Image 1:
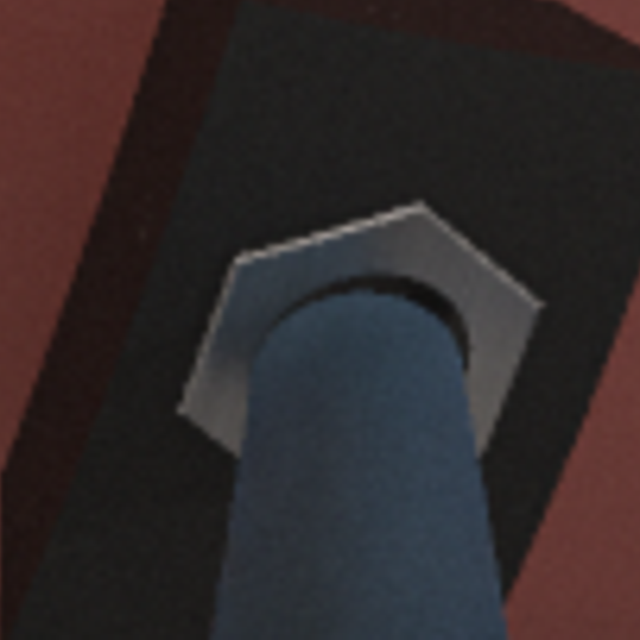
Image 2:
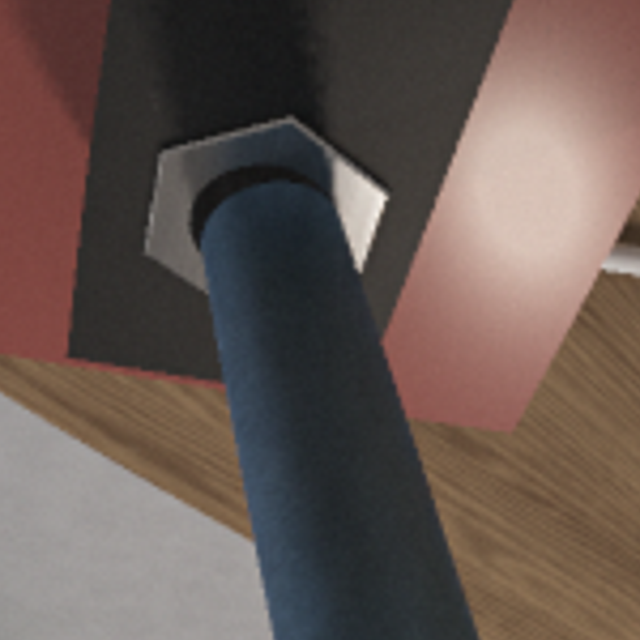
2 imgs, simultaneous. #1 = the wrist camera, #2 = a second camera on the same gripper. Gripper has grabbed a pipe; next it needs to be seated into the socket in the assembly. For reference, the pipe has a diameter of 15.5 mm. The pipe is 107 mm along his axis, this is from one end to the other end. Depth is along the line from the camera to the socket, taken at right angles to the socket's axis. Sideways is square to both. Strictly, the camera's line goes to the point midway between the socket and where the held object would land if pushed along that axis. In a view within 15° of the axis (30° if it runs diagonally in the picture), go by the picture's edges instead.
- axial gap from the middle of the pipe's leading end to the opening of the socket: 2.6 mm
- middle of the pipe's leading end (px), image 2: [272, 240]
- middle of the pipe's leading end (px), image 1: [356, 380]
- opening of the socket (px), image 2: [263, 225]
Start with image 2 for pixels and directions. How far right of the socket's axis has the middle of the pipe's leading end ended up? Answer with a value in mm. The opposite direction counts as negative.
1.0
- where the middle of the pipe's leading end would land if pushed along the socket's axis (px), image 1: [350, 367]
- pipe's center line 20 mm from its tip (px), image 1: [358, 499]
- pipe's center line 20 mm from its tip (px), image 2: [305, 372]
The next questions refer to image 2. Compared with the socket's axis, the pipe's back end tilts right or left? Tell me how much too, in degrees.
right, 10.5°
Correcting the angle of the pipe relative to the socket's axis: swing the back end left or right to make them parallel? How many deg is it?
left, 10.5°
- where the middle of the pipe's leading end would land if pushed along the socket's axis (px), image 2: [273, 224]
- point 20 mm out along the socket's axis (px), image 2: [256, 356]
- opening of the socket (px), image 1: [364, 365]
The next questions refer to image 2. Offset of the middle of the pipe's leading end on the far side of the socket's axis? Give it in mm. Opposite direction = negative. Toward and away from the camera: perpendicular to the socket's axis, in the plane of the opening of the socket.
-0.2
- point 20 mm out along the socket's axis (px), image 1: [423, 476]
